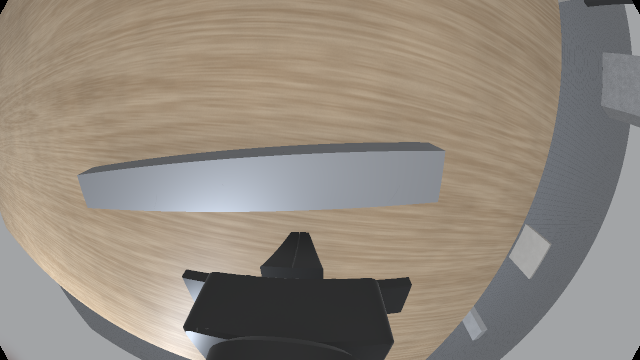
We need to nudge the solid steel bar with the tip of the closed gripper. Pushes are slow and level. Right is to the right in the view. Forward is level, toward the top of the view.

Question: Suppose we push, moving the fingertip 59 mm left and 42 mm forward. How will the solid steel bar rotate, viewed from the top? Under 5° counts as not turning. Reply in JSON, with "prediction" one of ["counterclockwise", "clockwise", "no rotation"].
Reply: {"prediction": "no rotation"}

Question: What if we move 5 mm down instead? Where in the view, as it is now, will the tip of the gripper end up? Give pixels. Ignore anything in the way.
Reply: [300, 233]
